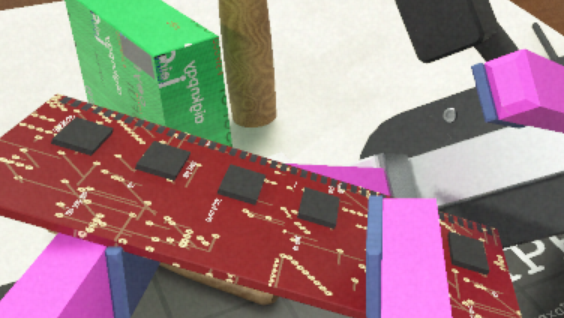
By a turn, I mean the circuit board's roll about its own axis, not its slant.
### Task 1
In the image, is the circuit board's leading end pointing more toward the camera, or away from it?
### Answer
Away

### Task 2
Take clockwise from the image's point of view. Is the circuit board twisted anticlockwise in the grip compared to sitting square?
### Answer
No

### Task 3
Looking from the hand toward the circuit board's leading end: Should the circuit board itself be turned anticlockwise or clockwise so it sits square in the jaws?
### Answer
Anticlockwise
